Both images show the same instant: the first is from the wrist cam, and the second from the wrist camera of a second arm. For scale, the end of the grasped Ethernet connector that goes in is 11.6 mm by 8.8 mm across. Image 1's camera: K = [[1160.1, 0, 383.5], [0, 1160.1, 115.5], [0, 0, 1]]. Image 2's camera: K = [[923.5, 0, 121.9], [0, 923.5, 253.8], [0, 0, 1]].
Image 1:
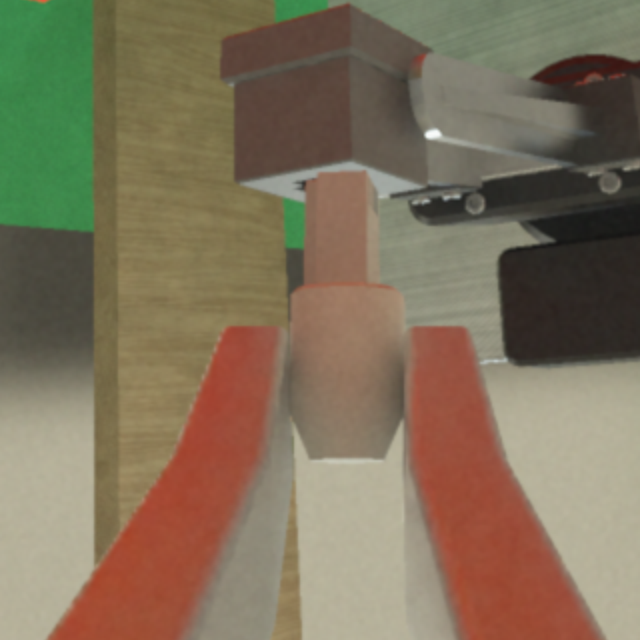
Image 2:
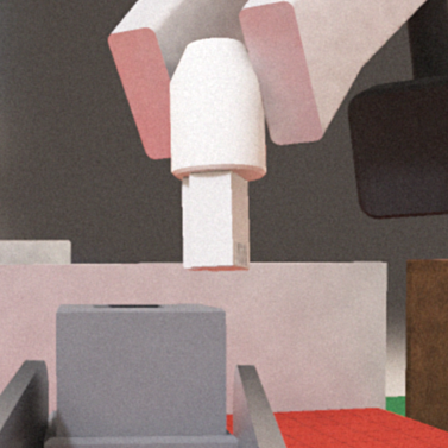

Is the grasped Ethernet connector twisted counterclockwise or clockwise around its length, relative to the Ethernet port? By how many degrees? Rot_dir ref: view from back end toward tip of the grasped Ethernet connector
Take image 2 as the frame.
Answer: clockwise, 24°
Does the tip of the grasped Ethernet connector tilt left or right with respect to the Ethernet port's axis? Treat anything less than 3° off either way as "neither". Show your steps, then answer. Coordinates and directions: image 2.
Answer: Tip at (221, 269)
30 mm back along its center line: (217, 85)
If it were straight, that would be at (220, 82)
The difference has a component of 3.0 px left
At about 6.21 px/mm, that's 3.0 / 6.21 = 0.5 mm
Its back end leans asin(0.5 / 30) = 1° that way, so its tip points right
Final answer: neither
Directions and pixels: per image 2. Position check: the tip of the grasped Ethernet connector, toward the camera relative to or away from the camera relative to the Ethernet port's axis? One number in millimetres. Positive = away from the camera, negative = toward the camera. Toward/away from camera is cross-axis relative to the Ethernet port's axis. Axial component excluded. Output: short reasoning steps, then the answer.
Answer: Image 2: tip at (221, 269), Ethernet port at (135, 306)
Image 1: tip at (349, 182), Ethernet port at (333, 185)
Let g be the gap along the axis, d the offset away from image 2's camera, and s the offset to the right in image 2
s ≈ 12.8 mm
In image 2 it looks 5.9 mm out along the axis: 1.0 g + 0.03 d = 5.9
In image 1 it looks 2.2 mm across the axis (right is positive): -0.45 d + 0.89 s = 2.2
Solving: g = 5.3 mm, d = 20.4 mm
Final answer: +20.4
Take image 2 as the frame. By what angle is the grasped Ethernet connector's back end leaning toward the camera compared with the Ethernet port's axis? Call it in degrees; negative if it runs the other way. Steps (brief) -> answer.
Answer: Tip at (221, 269)
30 mm back along its center line: (217, 85)
If it were straight, that would be at (220, 82)
The difference has a component of 2.0 px away from the camera
At about 1.32 px/mm, that's 2.0 / 1.32 = 1.5 mm
Its back end leans asin(1.5 / 30) = 3° that way, so its tip points toward the camera
Final answer: -3
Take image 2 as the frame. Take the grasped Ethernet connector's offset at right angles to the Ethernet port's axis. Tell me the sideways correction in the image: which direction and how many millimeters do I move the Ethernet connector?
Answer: Left, 12.8 mm
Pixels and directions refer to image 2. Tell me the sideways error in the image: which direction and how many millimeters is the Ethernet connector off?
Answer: Right, 12.8 mm
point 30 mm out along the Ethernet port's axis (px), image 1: (338, 382)
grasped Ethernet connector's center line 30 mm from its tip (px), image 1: (347, 410)
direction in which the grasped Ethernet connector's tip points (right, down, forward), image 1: [0.00, -0.95, 0.32]
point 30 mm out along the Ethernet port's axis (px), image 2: (134, 91)
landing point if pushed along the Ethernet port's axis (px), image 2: (221, 302)
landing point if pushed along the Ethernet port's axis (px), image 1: (348, 144)
